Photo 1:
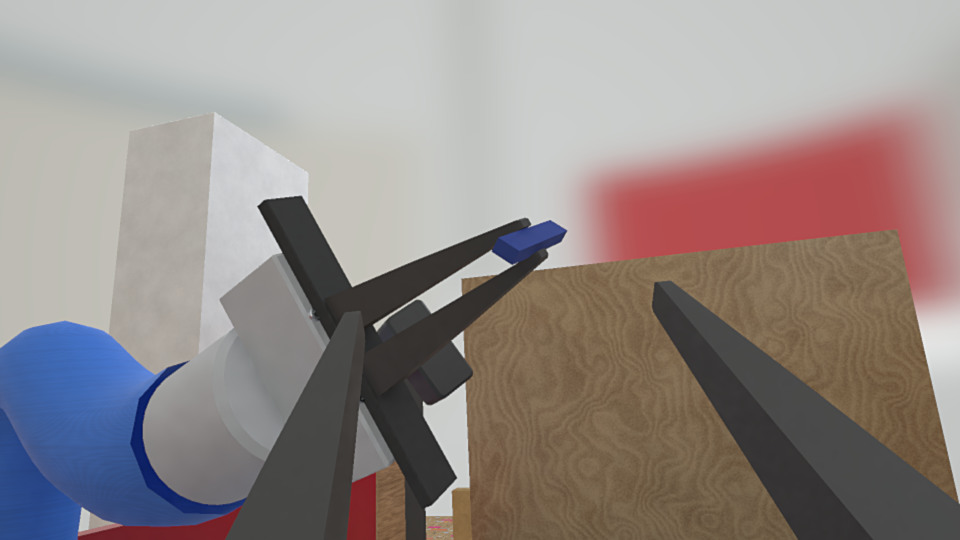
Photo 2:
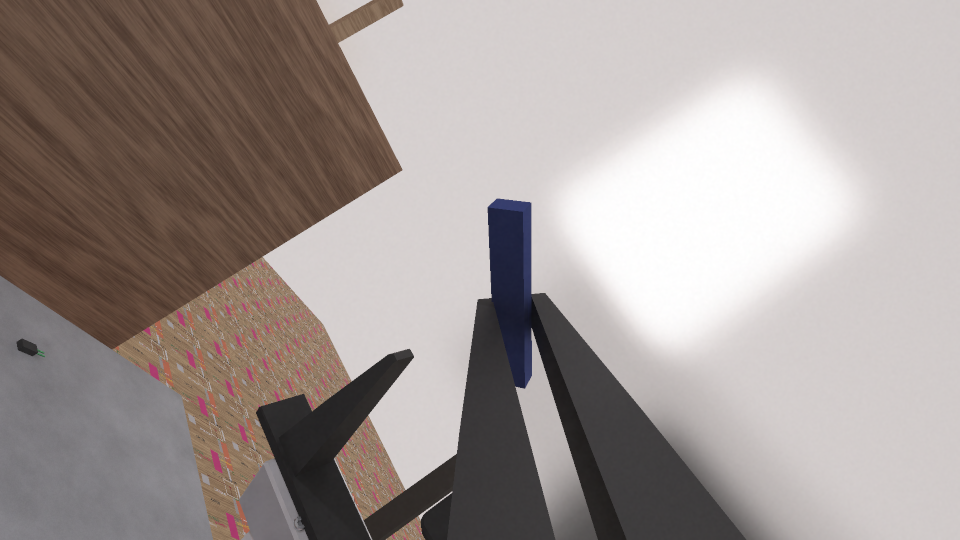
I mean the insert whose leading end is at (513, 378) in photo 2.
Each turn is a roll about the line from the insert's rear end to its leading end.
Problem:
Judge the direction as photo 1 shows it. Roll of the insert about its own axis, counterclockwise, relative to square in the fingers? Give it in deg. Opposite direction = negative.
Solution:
30

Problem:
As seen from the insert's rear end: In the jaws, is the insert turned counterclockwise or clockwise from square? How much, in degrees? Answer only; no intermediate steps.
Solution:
30 deg clockwise

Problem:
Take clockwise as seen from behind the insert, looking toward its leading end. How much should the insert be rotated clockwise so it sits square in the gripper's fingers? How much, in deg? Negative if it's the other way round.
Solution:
-30

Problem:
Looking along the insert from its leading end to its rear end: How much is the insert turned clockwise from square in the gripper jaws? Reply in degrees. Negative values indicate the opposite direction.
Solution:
-30

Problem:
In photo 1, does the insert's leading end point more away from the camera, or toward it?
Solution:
Toward
